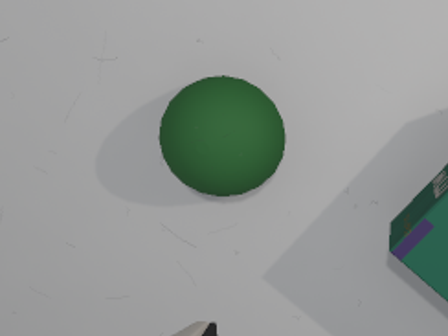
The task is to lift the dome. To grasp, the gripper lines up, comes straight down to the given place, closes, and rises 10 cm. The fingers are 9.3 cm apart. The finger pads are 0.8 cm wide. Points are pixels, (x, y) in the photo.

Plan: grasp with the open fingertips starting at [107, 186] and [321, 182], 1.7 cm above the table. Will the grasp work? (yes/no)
no
